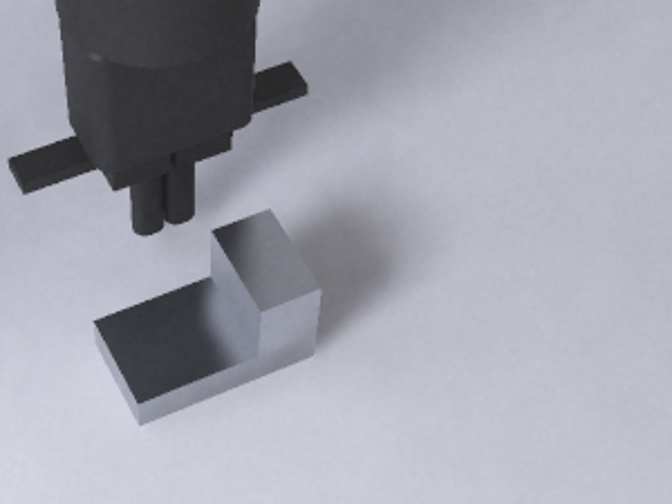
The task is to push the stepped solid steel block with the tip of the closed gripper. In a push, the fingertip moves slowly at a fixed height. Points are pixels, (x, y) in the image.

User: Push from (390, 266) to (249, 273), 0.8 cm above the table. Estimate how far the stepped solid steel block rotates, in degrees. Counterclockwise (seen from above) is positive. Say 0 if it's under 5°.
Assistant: 25
